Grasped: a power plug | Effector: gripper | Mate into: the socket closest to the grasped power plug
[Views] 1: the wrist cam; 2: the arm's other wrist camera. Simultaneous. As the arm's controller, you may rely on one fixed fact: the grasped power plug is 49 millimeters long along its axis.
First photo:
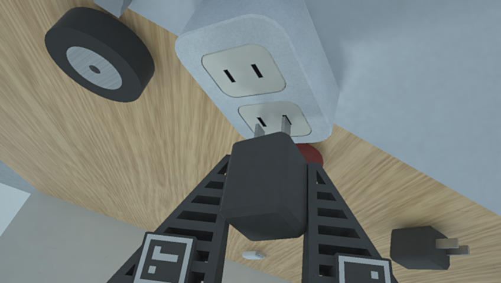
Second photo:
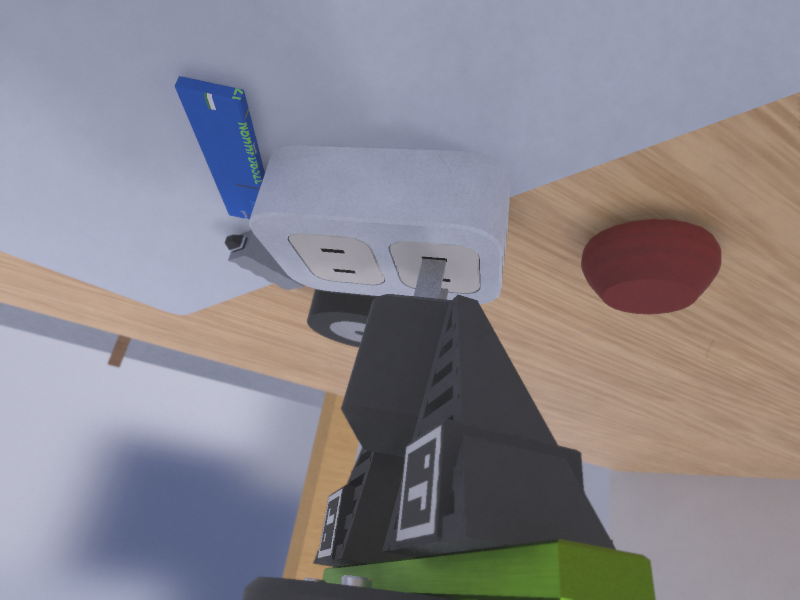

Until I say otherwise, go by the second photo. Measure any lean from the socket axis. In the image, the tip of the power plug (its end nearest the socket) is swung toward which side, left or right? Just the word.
right
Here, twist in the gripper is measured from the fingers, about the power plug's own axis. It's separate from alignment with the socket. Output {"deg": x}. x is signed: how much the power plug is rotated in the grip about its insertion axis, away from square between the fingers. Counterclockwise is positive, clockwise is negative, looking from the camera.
{"deg": 28}
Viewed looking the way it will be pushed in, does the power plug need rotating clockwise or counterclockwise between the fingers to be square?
clockwise
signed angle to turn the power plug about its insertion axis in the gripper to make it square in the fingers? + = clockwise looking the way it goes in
+28°
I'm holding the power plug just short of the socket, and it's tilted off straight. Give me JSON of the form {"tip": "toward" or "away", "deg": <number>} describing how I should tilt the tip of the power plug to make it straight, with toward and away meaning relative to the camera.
{"tip": "toward", "deg": 12}
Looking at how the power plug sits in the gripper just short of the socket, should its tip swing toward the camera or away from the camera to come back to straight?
Its tip should swing 12° toward the camera.
